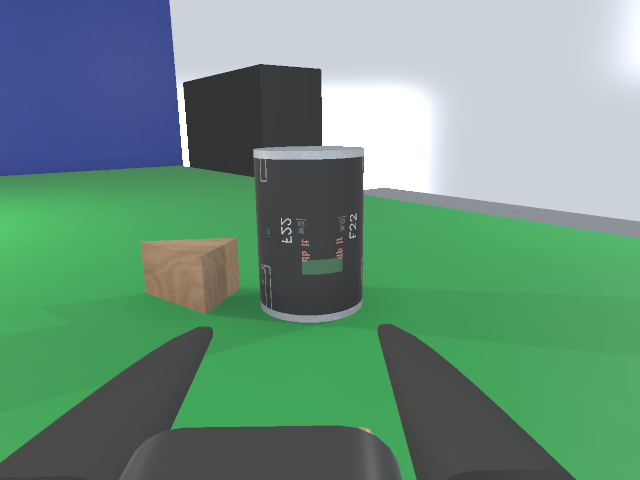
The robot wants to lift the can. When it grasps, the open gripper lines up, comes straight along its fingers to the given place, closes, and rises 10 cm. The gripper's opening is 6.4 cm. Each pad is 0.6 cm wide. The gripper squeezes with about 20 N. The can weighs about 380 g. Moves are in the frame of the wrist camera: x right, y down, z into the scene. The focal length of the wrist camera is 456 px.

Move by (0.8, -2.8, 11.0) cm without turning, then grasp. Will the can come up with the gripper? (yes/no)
no

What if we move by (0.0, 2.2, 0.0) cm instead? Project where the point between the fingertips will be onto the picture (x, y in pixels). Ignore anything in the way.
(295, 389)

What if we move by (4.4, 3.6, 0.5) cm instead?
(405, 418)
